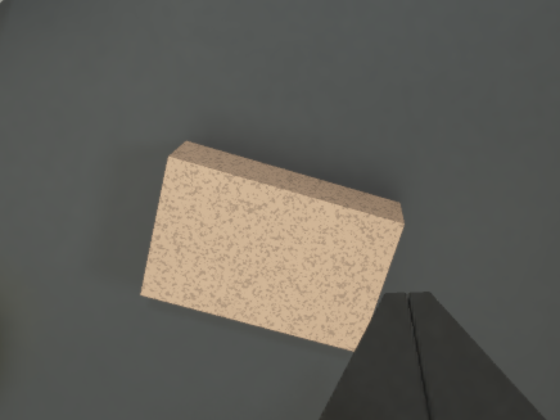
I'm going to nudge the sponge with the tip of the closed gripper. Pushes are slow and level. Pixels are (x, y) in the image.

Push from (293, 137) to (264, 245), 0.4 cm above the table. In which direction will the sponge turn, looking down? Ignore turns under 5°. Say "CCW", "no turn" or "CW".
CCW
